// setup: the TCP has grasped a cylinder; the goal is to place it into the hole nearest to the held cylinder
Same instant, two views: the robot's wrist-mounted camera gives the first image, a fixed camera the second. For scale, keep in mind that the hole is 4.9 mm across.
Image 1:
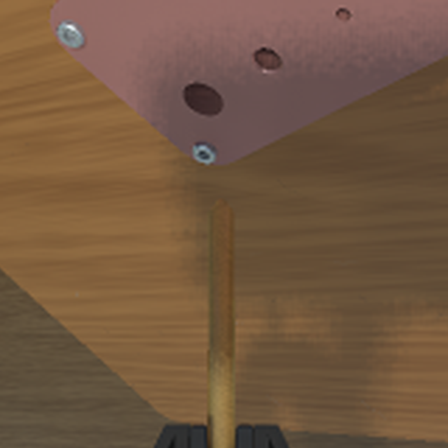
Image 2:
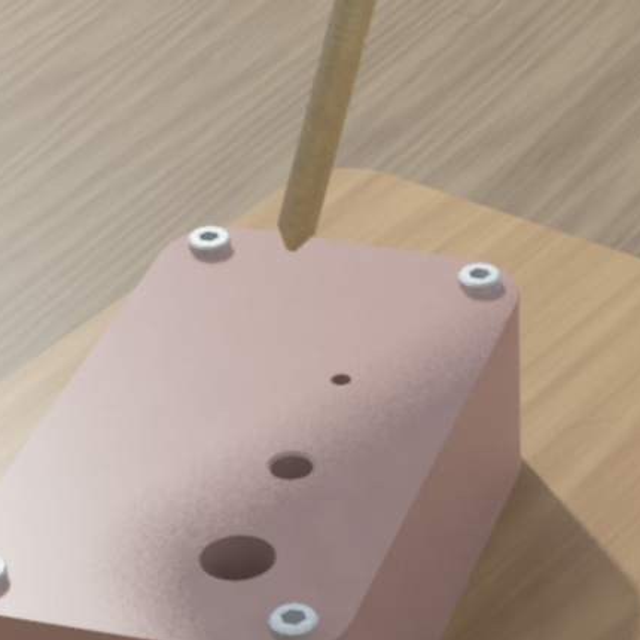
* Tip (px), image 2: [291, 249]
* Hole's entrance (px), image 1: [267, 61]
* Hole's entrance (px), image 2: [291, 465]
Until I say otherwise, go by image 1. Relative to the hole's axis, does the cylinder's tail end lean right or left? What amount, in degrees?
Right, 17°
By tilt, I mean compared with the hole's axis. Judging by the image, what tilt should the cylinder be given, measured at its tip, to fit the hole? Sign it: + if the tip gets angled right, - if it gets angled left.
17°
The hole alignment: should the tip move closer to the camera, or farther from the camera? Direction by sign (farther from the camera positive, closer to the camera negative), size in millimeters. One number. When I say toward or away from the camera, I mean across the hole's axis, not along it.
-2
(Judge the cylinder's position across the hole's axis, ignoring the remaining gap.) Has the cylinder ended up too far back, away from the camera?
Yes
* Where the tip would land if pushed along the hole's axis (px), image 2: [303, 472]
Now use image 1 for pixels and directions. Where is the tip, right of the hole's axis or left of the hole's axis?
Right
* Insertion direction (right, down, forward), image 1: [0.30, -0.90, 0.33]
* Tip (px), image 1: [221, 200]
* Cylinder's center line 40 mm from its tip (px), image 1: [221, 419]
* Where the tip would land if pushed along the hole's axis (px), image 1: [269, 70]
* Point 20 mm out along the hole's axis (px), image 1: [234, 147]
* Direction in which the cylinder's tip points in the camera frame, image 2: [-0.27, 0.87, 0.42]
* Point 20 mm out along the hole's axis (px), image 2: [282, 316]
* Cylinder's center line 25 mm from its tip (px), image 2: [345, 37]
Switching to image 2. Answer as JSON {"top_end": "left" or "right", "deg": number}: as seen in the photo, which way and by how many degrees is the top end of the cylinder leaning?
{"top_end": "right", "deg": 16}
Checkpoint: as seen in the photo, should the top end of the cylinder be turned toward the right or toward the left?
left
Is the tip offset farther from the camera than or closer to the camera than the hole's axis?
Closer
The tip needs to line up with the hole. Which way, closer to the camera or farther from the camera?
Farther
